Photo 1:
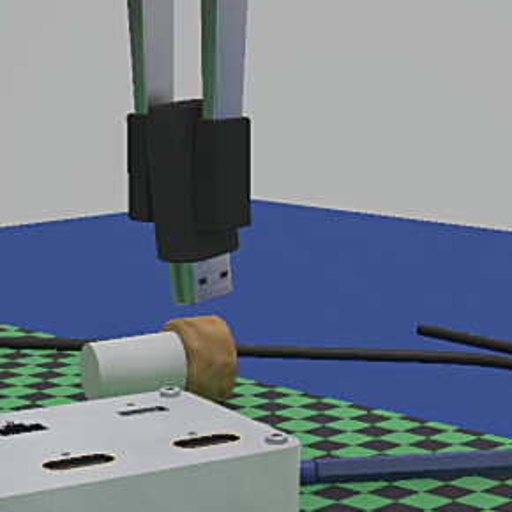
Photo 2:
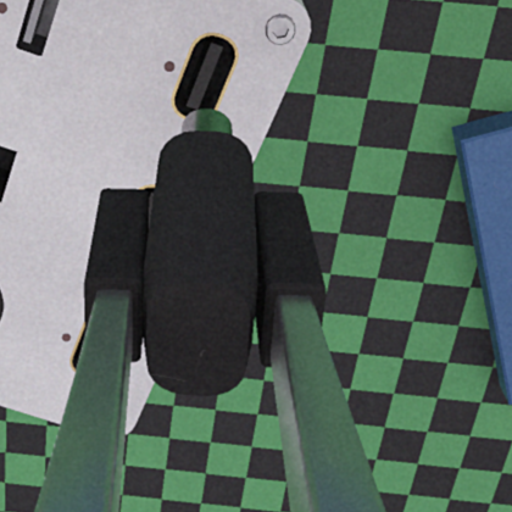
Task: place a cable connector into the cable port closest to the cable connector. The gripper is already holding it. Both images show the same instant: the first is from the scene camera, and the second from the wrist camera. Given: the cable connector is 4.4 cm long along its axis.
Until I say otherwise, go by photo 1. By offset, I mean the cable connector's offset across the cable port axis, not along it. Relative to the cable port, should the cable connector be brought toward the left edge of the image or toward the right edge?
It should be brought toward the right edge.
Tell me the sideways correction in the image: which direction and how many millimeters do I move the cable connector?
Right, 0.7 mm
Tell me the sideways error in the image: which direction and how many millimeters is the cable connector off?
Left, 0.7 mm
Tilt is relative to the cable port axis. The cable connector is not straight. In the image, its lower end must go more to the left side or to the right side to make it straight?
left
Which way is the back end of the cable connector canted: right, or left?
It's canted left.
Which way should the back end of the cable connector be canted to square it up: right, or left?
It should be canted right.
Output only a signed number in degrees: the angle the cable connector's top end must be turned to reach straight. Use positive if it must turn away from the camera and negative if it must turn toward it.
2.6
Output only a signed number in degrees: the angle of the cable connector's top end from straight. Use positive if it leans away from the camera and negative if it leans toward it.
-2.6
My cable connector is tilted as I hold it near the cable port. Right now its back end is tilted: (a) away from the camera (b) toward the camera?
b
